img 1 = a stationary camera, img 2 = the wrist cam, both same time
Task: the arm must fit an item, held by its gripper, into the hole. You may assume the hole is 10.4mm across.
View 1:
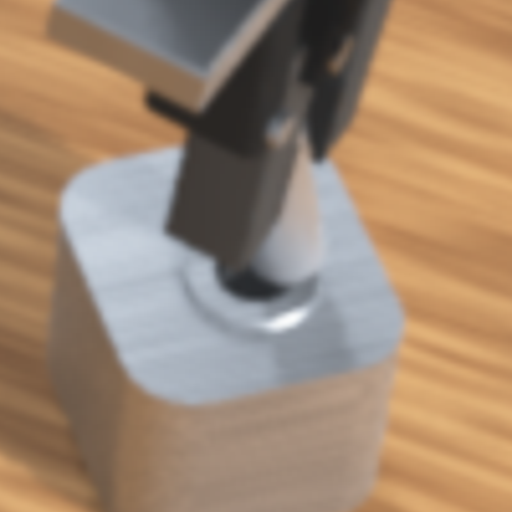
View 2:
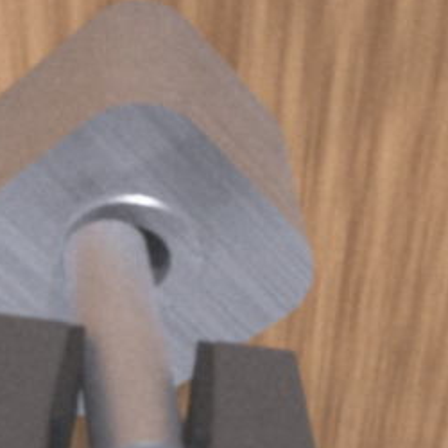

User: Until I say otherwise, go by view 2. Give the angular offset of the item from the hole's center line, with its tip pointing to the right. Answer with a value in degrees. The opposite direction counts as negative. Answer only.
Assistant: -9
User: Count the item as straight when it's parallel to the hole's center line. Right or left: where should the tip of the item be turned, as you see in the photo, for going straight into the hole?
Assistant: right
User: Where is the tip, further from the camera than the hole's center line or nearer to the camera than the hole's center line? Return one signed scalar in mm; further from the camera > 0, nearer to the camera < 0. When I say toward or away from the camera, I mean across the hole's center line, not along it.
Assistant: -3
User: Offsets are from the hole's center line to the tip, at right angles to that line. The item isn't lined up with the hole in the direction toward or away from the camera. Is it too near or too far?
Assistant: Too near
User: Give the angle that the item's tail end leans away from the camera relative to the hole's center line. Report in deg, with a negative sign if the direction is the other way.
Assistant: 9
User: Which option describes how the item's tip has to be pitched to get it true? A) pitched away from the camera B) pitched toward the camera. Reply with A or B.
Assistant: A
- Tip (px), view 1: [287, 252]
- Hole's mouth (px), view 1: [254, 271]
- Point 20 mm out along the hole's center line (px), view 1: [269, 167]
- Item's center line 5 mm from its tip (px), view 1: [283, 229]
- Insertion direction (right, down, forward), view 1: [-0.03, 0.65, 0.76]
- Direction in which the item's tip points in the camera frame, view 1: [0.17, 0.59, 0.79]
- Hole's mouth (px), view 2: [128, 261]
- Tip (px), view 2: [104, 251]
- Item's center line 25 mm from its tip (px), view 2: [134, 425]
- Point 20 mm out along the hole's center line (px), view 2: [126, 373]
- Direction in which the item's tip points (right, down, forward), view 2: [-0.16, -0.66, 0.73]
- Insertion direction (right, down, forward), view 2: [-0.02, -0.55, 0.84]
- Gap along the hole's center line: 2 mm
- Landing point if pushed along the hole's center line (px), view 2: [105, 239]
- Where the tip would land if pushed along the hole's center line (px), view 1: [285, 265]
